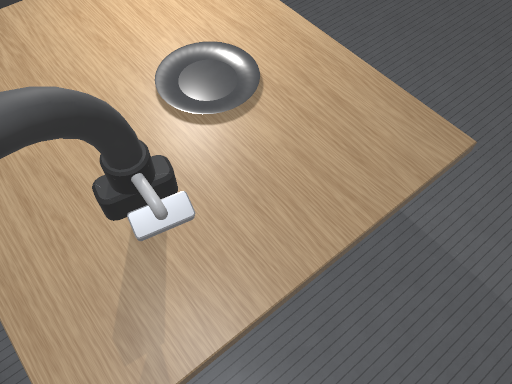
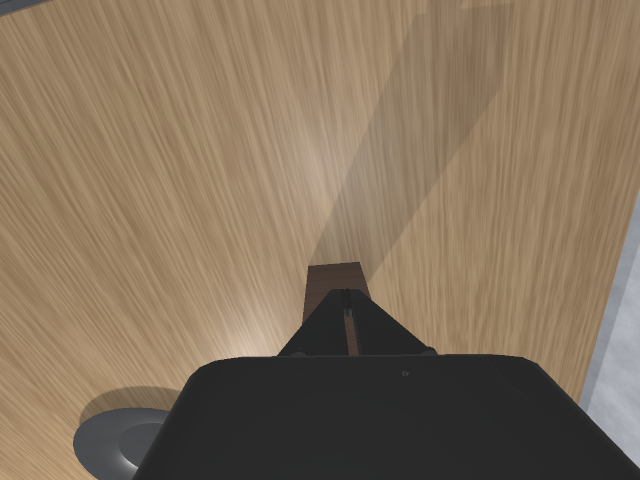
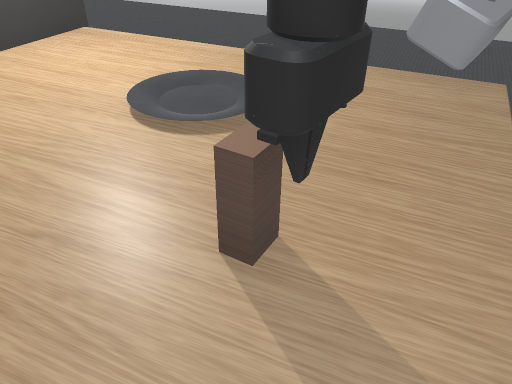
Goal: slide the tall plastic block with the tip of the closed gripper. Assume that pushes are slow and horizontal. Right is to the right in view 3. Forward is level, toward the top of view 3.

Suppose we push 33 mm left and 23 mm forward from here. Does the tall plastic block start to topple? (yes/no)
yes
